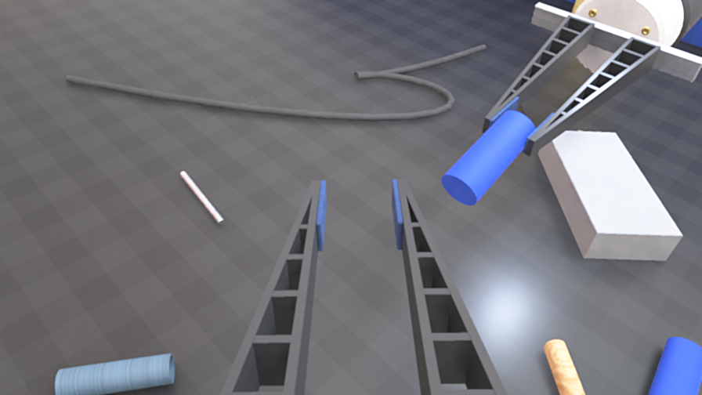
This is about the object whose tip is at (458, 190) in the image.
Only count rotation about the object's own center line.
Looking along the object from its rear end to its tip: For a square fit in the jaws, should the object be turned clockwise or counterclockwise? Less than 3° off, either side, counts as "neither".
Clockwise
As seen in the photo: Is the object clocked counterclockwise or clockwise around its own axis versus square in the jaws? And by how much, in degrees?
Clockwise, 16.3°
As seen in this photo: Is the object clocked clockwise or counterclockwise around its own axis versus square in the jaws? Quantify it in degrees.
Clockwise, 16.3°
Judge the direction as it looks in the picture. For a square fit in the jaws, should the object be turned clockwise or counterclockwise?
Counterclockwise
